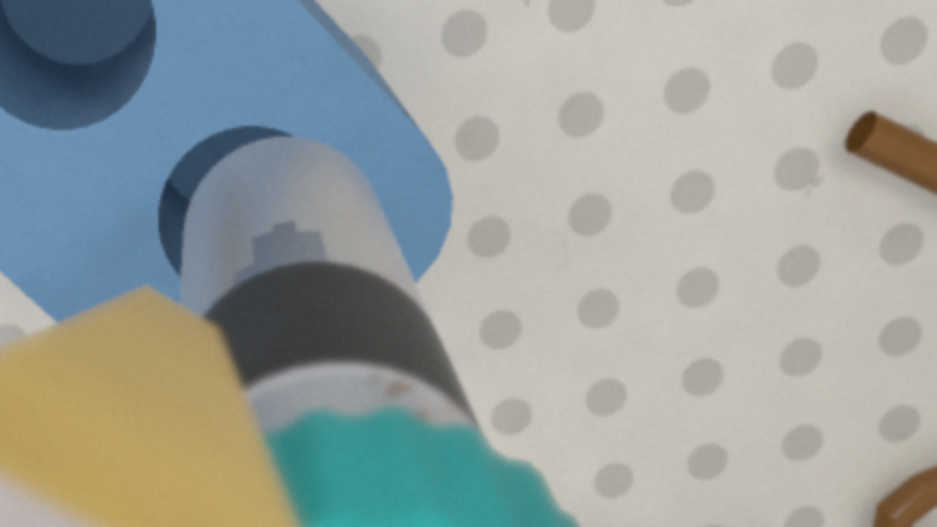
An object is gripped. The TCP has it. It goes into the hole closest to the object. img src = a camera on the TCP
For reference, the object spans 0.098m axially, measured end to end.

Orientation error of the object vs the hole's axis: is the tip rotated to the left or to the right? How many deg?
right, 1 deg
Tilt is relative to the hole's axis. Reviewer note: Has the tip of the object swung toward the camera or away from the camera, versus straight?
The tip has swung 2° away from the camera.
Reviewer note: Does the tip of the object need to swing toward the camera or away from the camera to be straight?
The tip needs to swing 2° toward the camera.
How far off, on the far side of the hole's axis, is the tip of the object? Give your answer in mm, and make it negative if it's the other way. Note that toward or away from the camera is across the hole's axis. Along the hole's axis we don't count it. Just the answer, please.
-4
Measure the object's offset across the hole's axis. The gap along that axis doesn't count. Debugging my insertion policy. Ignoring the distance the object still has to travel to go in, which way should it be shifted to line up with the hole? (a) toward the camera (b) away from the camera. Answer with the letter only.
b
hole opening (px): (248, 218)
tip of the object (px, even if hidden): (282, 235)
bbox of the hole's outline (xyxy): [158, 126, 340, 305]
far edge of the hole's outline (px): (269, 303)
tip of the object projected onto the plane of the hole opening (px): (268, 182)
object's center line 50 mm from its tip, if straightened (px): (332, 417)
